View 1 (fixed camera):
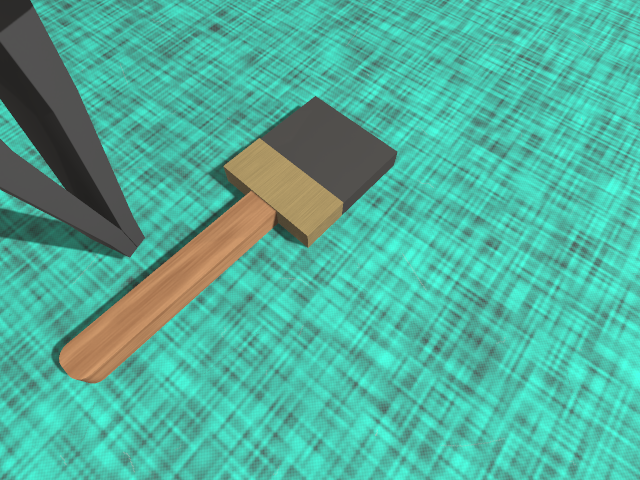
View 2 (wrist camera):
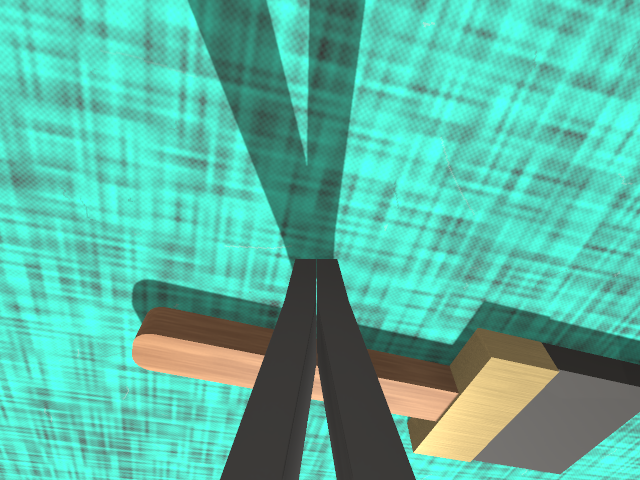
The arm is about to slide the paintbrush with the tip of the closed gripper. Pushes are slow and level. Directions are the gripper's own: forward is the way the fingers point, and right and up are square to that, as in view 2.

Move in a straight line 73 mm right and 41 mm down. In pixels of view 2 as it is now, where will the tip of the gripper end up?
[522, 376]

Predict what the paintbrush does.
It slides, and turns clockwise by about 10° (seen from above).

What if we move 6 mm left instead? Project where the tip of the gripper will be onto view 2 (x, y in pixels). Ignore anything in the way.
[294, 290]

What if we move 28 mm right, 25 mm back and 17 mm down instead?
[420, 396]

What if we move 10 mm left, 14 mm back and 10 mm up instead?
[278, 296]

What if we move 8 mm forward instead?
[316, 274]
